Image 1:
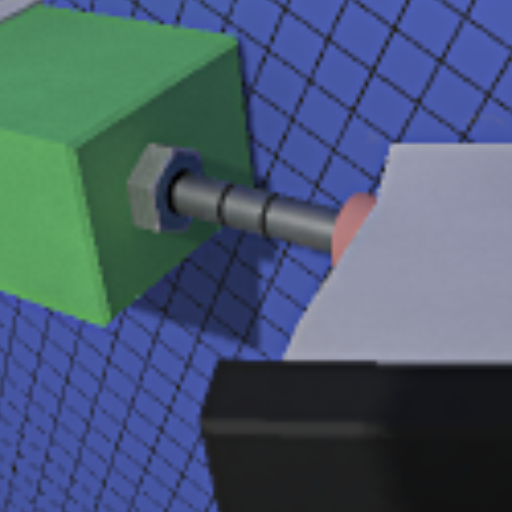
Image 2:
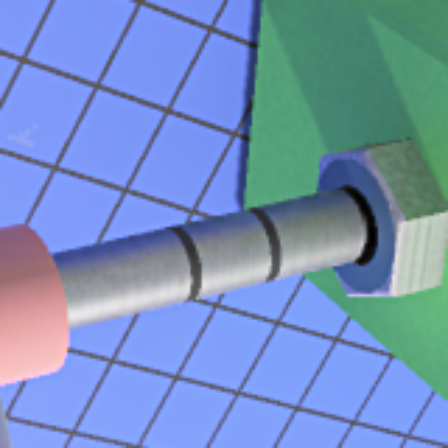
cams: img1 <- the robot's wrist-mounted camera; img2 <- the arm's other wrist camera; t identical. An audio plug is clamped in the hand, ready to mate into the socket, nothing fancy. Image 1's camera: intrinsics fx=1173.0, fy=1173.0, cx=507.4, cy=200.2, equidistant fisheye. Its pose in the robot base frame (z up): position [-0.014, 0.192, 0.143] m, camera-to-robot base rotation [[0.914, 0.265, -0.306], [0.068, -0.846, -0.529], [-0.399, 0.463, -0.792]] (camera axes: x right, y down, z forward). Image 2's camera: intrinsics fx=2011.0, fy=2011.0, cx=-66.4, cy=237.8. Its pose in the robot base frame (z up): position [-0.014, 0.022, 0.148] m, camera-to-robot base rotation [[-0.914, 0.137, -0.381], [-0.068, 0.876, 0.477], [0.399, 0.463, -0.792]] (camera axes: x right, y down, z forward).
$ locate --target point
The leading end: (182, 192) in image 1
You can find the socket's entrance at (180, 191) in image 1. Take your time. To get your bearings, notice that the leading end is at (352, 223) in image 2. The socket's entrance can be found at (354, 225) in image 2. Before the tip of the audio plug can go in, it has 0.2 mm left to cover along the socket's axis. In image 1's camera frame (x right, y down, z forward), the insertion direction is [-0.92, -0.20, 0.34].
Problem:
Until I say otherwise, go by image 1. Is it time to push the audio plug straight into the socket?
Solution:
Yes. It's lined up and straight, so push it straight in.

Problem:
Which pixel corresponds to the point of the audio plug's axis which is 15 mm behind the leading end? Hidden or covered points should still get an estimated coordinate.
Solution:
(263, 213)

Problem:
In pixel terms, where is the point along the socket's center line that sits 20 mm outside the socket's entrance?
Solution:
(291, 219)

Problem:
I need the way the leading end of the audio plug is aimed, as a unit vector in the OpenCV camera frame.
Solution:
[-0.92, -0.20, 0.34]

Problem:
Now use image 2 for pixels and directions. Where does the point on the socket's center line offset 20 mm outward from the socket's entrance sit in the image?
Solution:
(147, 274)

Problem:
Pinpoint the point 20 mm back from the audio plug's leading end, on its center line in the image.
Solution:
(144, 272)

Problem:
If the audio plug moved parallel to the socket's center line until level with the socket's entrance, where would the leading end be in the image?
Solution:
(353, 222)

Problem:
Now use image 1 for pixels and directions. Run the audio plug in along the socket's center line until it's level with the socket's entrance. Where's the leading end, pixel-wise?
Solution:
(181, 192)
